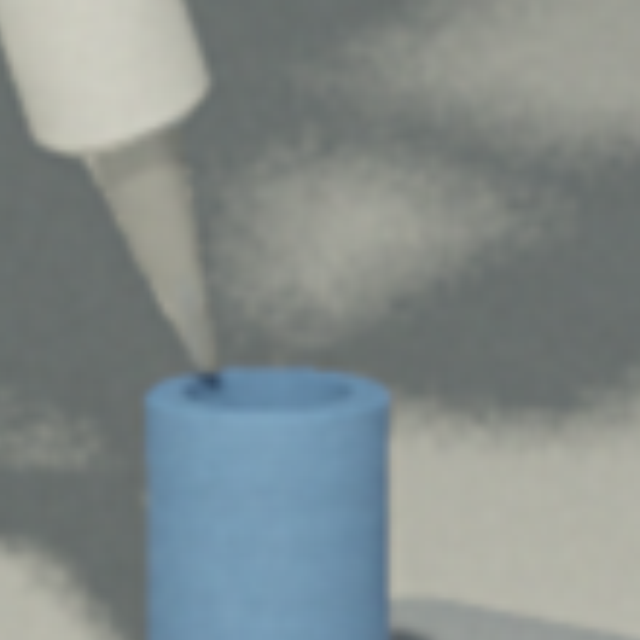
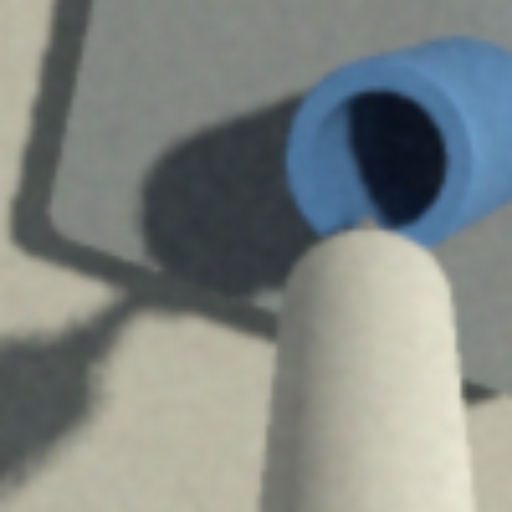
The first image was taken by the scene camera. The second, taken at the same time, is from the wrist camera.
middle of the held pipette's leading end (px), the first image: (207,366)
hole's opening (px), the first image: (267,391)
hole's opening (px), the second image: (378,161)
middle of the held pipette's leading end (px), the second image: (365,224)
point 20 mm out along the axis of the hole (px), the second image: (295,195)
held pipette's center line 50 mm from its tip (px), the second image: (365,477)
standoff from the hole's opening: 1.2 mm
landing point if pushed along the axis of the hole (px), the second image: (370,222)
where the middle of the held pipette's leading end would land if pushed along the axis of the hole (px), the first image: (207,383)
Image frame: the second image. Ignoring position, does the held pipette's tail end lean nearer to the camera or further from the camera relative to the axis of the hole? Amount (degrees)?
nearer, 12.9°
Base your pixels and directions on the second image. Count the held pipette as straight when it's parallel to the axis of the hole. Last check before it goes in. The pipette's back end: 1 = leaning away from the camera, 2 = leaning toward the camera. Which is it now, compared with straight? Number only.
2
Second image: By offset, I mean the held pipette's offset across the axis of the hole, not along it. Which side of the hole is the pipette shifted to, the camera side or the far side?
The far side, 2.7 mm.
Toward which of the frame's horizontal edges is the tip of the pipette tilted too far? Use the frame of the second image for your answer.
Toward the top edge
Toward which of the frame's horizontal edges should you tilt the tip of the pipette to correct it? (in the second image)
Toward the bottom edge
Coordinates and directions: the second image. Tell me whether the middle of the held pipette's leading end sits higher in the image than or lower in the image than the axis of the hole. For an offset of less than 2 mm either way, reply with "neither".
lower
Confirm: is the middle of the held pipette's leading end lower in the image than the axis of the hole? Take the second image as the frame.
yes
